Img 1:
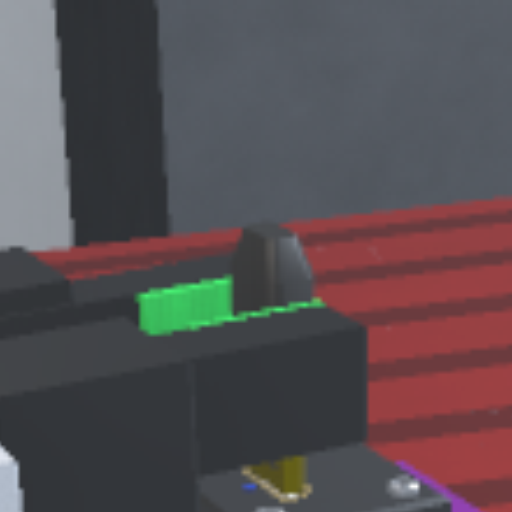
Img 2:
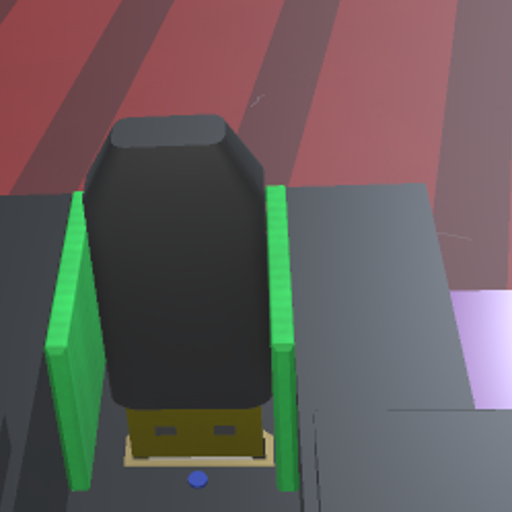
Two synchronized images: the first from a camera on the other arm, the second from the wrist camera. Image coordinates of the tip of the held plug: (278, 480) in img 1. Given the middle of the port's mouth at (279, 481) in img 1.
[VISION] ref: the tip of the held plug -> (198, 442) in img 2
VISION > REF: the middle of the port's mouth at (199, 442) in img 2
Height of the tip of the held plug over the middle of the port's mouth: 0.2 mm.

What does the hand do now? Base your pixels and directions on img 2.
It's lined up and straight, so guide it straight in.
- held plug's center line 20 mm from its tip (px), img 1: (274, 361)
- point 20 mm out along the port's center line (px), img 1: (275, 362)
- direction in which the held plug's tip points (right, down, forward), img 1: [0.07, 0.89, 0.44]
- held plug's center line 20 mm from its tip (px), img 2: (184, 302)
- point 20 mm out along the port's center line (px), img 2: (186, 303)
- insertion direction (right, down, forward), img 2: [0.11, 0.84, 0.53]
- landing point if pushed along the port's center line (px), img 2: (198, 443)
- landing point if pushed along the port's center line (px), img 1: (278, 481)
